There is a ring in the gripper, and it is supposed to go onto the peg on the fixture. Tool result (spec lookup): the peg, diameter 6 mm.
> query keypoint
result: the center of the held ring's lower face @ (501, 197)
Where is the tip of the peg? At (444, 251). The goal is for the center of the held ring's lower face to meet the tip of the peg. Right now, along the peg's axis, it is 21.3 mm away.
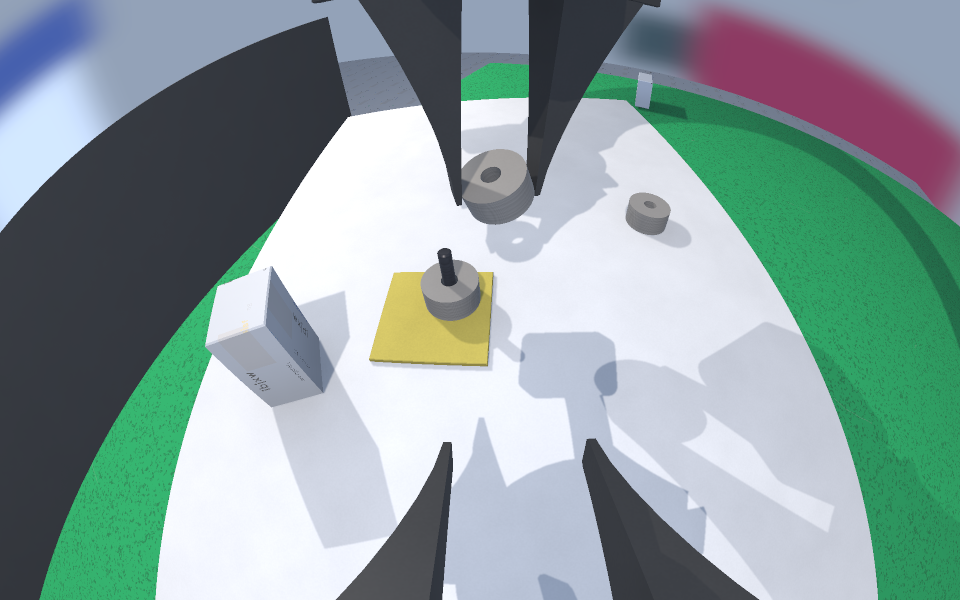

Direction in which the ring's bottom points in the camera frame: [0.33, 0.39, 0.86]

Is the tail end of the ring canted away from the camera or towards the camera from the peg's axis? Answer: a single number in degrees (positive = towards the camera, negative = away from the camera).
14

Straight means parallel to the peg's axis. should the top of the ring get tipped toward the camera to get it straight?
no
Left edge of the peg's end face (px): (438, 252)
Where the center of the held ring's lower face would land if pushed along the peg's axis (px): (502, 238)

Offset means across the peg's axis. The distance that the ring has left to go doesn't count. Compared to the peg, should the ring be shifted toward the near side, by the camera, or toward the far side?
Toward the near side, 4 mm.

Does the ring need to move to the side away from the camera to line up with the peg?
No
